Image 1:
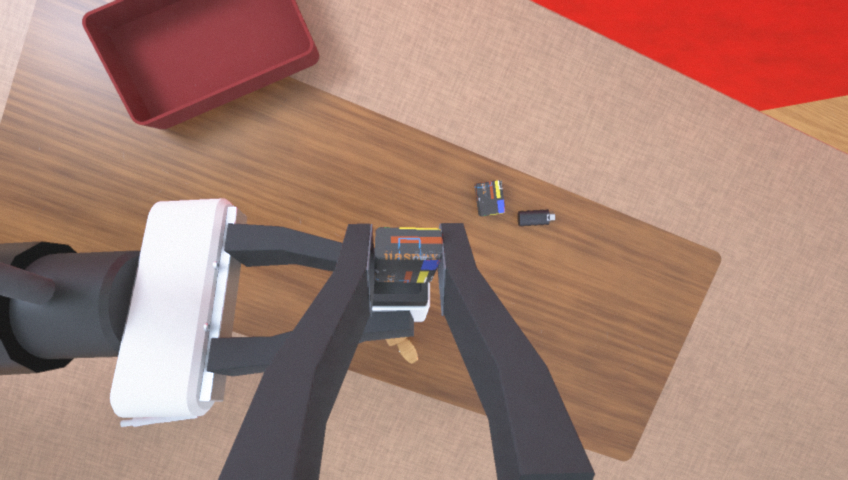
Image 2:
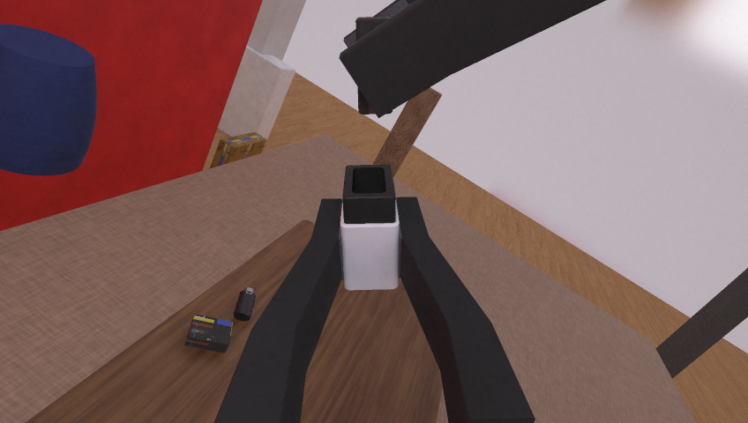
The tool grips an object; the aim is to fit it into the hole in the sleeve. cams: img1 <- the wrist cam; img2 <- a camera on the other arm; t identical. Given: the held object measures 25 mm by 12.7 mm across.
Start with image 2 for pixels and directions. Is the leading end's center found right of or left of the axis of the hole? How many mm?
right, 3 mm
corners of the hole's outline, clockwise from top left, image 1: [368, 267], [421, 267], [421, 294], [368, 294]
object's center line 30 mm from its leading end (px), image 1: [408, 244]
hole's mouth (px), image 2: [368, 179]
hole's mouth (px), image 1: [394, 280]
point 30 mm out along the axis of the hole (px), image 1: [395, 261]

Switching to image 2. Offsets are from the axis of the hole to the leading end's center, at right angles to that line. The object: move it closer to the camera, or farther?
Closer

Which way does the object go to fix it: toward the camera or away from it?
Toward the camera, 4 mm.
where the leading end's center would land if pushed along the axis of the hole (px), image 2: [375, 175]
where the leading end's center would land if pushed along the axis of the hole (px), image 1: [402, 286]
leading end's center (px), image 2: [374, 107]
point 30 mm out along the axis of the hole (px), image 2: [367, 108]
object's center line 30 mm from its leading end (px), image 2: [373, 23]
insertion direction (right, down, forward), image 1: [-0.07, 0.36, 0.93]
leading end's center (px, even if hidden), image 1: [403, 268]

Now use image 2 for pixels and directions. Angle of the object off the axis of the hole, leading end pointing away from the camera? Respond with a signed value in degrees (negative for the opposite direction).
-2

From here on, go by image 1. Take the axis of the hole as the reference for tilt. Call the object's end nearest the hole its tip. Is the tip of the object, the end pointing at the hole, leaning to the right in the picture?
No

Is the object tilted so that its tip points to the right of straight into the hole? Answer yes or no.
no
